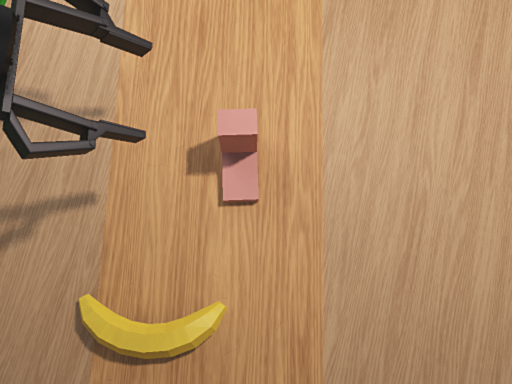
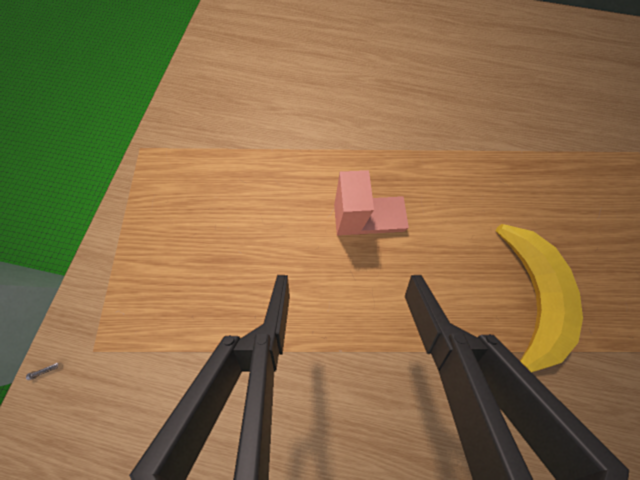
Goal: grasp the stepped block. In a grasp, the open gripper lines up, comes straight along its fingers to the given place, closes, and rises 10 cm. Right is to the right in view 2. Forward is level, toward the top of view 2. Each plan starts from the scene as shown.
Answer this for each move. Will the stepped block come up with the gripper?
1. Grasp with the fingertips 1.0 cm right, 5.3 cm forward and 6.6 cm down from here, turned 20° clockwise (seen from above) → No.
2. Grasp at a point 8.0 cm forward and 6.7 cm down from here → Yes.
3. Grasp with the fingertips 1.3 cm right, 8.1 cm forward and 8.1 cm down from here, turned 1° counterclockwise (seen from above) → Yes.
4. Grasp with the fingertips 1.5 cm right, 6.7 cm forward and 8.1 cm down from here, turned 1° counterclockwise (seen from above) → Yes.
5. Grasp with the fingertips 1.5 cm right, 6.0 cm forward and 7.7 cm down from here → No.
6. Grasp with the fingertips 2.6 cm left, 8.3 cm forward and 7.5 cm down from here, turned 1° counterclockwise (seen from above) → No.
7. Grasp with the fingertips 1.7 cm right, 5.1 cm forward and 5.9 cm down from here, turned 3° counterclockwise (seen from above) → No.
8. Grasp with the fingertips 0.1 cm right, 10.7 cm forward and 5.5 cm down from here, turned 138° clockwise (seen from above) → No.
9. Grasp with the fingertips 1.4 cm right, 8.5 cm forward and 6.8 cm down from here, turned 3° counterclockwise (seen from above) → Yes.
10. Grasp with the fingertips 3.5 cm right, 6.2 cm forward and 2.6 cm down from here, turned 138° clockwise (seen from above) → No.
